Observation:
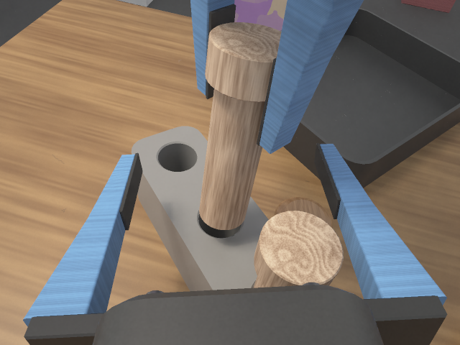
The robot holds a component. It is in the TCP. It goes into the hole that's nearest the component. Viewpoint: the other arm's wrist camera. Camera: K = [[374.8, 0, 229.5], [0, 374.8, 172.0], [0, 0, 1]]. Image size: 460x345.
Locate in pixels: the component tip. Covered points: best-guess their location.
(221, 214)
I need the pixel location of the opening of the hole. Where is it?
(220, 218)
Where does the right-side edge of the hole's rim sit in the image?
(242, 221)
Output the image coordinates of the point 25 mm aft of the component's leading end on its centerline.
(229, 173)
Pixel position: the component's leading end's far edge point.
(223, 201)
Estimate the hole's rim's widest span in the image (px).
44
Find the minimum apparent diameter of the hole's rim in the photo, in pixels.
37
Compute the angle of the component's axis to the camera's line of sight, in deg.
42
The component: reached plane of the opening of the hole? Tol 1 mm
no
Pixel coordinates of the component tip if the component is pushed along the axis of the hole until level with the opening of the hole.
(220, 227)
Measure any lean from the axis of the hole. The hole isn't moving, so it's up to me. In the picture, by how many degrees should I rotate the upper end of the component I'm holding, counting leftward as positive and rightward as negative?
2°
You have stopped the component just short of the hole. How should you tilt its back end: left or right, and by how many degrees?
Left, 2°
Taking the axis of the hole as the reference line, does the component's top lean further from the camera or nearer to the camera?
further
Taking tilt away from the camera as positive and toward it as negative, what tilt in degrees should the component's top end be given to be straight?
-7°
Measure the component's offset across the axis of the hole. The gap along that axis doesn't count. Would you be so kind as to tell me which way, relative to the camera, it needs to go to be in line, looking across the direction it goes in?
Away from the camera
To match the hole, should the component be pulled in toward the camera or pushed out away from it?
Pushed out
